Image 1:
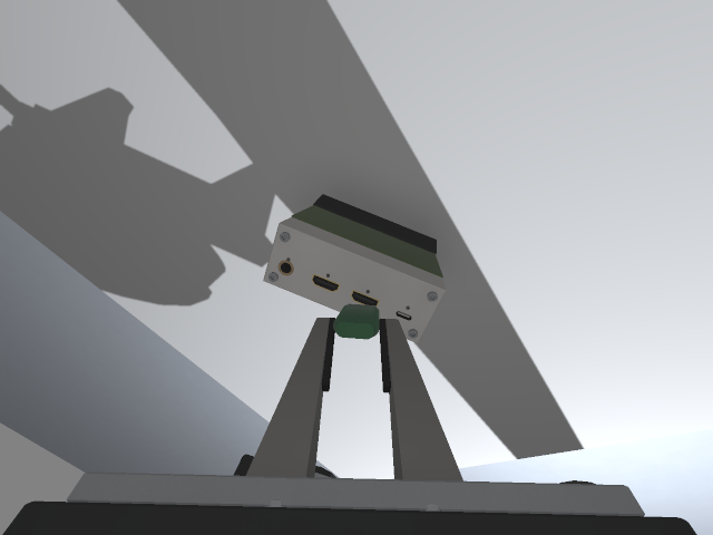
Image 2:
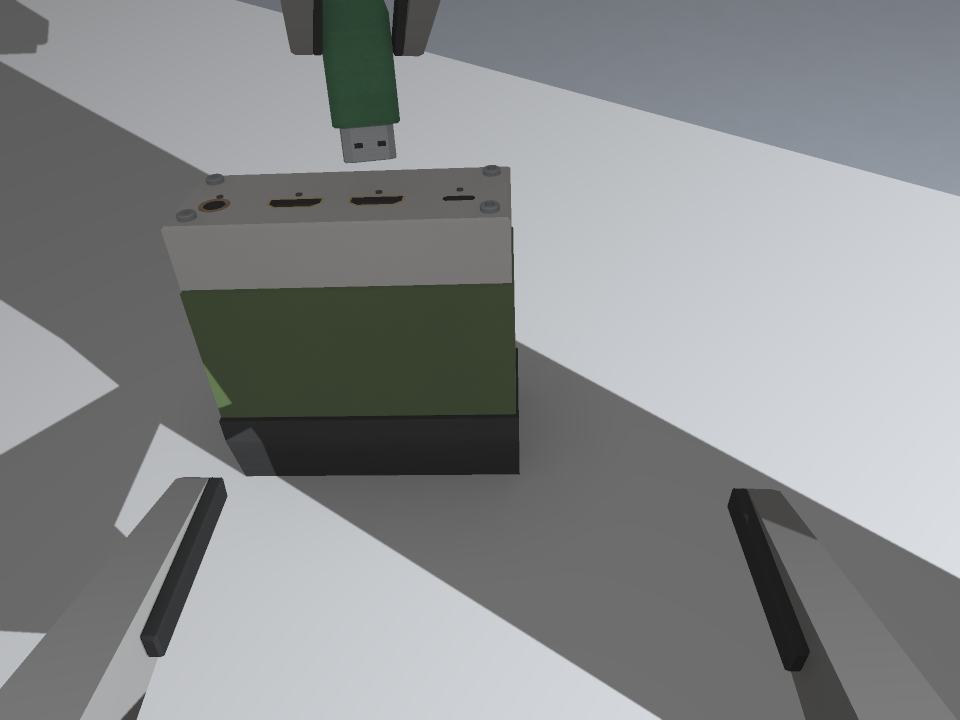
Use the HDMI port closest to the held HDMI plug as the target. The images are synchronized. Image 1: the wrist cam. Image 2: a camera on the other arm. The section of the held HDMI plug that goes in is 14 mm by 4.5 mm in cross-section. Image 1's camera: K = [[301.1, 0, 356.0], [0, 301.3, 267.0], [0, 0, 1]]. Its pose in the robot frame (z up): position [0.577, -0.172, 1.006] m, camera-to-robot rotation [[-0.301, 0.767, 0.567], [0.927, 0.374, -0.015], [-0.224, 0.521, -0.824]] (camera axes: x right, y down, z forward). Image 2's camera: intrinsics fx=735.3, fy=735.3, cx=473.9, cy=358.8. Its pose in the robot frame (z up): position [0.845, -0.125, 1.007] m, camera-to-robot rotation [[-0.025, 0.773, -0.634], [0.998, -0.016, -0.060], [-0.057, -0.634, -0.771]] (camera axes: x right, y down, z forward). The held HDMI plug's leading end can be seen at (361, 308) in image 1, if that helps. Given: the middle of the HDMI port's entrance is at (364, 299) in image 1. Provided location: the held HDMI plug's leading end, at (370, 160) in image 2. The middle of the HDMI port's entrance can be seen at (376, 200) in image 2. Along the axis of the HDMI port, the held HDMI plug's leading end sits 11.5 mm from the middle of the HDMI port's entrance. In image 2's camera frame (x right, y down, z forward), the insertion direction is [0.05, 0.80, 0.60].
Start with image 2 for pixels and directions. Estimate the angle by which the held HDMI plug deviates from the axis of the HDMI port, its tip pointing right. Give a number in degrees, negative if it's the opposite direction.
-1

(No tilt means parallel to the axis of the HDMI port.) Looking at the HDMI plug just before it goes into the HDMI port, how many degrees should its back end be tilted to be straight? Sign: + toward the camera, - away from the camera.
+16°

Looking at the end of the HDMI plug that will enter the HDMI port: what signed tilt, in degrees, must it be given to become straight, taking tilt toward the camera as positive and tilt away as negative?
-16°

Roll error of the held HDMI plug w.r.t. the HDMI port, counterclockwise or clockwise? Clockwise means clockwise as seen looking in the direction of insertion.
counterclockwise

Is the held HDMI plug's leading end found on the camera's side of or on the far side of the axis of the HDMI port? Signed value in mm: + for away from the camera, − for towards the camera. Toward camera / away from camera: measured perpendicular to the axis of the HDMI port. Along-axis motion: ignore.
+0.2

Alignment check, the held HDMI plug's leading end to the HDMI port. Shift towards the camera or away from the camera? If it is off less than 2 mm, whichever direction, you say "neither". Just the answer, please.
neither

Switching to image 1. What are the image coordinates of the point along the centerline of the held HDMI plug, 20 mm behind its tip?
(359, 317)

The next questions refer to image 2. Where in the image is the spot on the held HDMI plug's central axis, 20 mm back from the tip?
(361, 81)

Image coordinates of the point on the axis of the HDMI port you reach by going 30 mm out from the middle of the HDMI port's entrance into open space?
(361, 90)

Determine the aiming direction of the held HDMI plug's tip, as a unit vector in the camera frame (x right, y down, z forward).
[0.07, 0.93, 0.35]

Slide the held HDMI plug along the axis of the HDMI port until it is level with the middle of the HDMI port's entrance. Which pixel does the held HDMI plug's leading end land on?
(376, 200)

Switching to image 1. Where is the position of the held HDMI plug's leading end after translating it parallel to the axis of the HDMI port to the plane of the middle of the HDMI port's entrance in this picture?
(364, 299)
